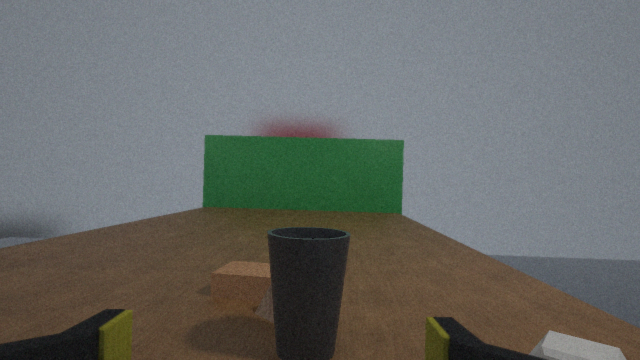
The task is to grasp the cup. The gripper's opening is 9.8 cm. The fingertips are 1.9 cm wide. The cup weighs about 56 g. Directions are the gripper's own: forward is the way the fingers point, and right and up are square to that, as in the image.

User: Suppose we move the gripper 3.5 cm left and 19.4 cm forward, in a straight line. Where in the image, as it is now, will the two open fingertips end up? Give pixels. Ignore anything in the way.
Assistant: (206, 238) and (316, 241)

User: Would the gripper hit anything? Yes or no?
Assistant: Yes

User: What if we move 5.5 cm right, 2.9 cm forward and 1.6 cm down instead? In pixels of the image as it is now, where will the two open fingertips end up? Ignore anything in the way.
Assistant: (300, 349) and (531, 354)

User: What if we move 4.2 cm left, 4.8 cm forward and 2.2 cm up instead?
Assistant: (96, 242) and (305, 248)
